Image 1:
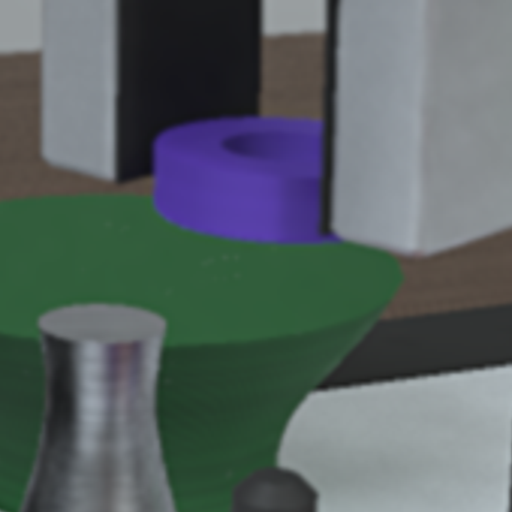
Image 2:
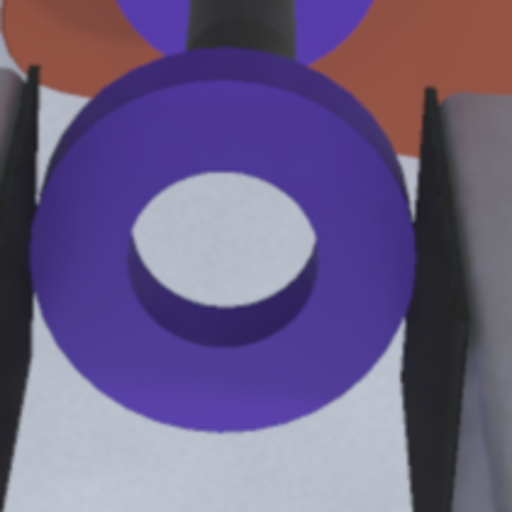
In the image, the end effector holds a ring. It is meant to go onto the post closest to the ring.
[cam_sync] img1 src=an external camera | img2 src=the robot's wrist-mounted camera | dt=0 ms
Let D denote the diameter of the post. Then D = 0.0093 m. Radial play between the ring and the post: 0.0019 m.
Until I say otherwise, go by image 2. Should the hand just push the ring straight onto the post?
Yes. It's lined up and straight, so push it straight on.
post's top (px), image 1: (275, 475)
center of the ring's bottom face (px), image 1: (281, 210)
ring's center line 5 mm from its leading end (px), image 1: (283, 163)
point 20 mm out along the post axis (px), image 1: (283, 295)
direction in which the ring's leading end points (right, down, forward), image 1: [-0.03, 0.97, 0.26]
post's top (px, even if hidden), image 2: (239, 79)
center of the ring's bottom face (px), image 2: (224, 221)
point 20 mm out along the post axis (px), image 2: (236, 173)
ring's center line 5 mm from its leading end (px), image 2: (223, 250)
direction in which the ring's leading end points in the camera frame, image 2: [0.00, -0.35, 0.94]
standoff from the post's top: 29.0 mm
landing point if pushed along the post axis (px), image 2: (231, 79)
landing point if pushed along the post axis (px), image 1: (270, 474)
